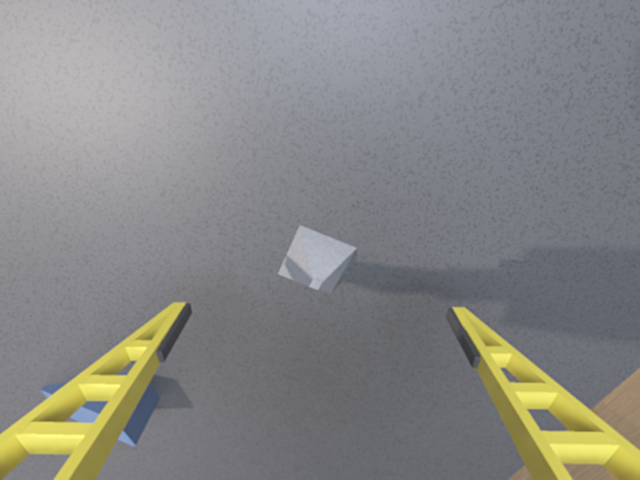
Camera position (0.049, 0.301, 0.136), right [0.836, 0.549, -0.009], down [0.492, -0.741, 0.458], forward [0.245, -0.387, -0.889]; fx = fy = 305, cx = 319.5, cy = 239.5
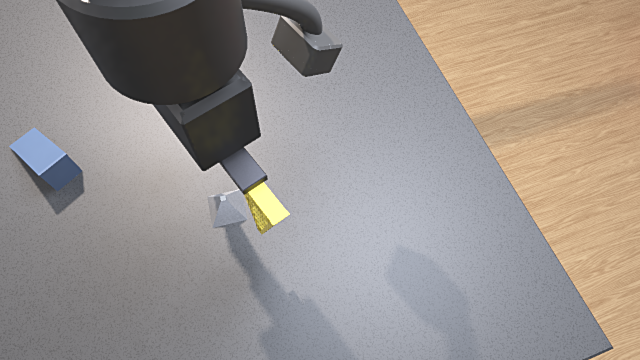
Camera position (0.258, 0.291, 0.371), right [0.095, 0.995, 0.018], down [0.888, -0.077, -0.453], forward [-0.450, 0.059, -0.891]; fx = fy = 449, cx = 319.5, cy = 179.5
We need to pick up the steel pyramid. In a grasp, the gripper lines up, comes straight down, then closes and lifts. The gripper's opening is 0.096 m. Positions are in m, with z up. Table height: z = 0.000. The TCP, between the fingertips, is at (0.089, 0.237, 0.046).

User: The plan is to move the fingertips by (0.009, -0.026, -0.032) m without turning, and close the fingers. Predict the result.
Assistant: The fingers miss it, and close on air.
